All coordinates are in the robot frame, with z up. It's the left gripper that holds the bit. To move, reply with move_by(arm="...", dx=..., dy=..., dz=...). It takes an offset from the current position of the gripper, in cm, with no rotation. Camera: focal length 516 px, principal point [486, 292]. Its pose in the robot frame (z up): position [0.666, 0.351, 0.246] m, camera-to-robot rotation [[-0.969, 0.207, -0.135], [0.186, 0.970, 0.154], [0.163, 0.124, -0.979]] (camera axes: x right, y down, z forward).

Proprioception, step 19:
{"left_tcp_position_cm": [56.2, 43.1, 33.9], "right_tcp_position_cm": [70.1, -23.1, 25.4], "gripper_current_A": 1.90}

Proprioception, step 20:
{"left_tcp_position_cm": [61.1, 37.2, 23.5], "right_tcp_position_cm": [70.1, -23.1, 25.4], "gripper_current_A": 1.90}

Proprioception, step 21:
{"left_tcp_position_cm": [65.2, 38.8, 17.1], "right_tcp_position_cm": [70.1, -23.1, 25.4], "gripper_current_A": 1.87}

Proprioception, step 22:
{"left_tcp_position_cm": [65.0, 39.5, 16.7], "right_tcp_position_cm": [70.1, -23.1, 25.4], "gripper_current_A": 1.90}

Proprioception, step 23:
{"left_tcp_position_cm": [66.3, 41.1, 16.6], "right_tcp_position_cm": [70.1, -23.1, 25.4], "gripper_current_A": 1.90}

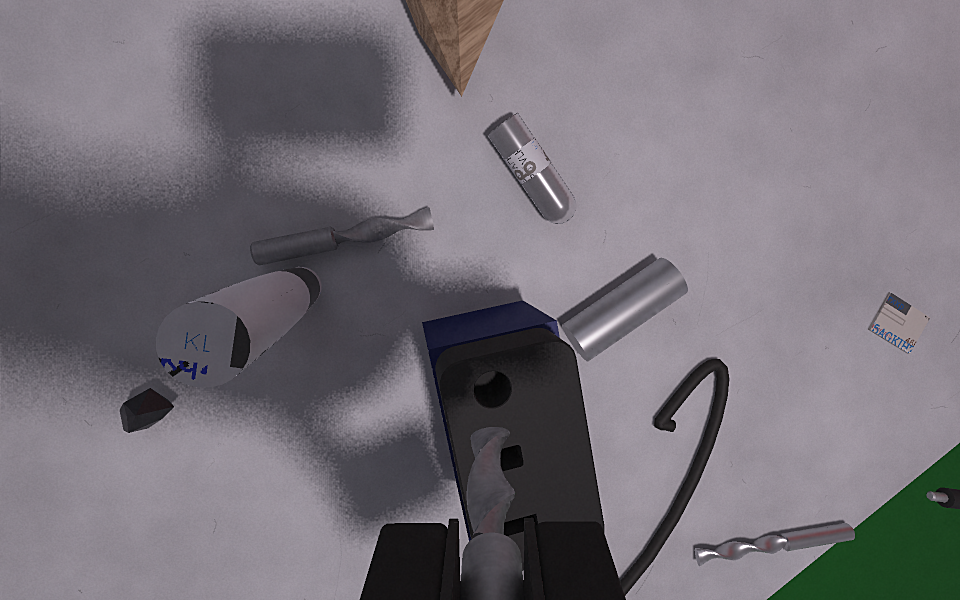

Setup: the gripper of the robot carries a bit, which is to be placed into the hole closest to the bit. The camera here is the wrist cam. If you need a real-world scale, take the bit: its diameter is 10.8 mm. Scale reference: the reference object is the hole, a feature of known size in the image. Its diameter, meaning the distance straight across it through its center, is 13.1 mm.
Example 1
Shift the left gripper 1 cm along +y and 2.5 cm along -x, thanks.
move_by(arm="left", dx=-2.5, dy=1.0, dz=0.0)
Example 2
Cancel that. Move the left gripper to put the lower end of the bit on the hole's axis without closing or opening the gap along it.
move_by(arm="left", dx=-0.8, dy=0.2, dz=0.0)
